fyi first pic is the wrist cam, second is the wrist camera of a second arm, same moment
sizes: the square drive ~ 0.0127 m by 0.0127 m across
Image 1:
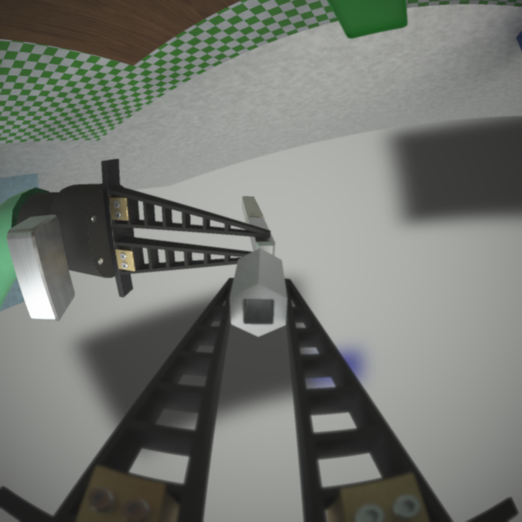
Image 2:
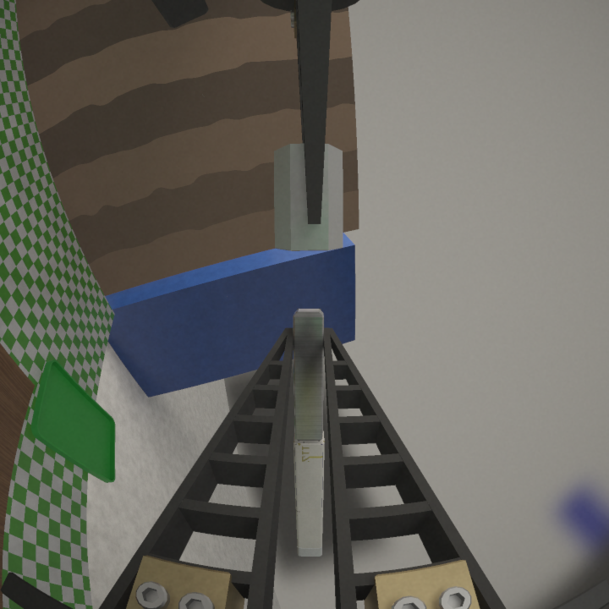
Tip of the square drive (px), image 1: (265, 252)
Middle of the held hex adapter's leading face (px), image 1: (259, 270)
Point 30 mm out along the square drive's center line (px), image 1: (273, 273)
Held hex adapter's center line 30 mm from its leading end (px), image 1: (258, 300)
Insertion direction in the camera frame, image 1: [-0.14, -0.38, 0.91]
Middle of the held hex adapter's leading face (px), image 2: (309, 248)
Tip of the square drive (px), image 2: (308, 310)
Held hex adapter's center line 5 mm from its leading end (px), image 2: (308, 235)
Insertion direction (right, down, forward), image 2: [0.00, 1.00, 0.10]
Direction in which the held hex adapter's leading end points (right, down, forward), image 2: [0.01, 0.97, 0.23]
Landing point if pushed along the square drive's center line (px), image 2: (309, 312)
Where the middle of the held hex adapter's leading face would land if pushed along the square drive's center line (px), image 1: (255, 252)
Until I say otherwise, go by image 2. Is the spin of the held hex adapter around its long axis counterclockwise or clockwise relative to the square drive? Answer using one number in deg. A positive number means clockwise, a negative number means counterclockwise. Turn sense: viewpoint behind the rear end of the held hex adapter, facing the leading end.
-2
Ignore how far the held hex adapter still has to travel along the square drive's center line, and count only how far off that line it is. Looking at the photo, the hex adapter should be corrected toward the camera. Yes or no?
No
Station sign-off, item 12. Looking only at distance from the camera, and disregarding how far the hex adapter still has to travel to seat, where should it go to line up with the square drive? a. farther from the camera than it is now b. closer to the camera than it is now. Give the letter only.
a
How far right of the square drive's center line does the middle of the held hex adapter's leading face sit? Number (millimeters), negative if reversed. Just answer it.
0.2
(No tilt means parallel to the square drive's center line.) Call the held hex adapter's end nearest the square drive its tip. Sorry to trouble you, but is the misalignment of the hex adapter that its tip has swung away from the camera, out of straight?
Yes
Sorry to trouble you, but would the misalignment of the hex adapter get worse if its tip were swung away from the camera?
Yes
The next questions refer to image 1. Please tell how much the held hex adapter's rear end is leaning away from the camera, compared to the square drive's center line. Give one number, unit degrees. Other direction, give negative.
-3
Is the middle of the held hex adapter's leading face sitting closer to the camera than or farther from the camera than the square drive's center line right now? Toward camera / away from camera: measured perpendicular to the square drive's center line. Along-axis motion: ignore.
Closer
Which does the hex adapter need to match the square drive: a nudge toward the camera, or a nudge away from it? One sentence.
It needs a nudge away from the camera.
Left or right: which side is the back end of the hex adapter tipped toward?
Left
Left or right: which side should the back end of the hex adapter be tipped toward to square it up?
Right
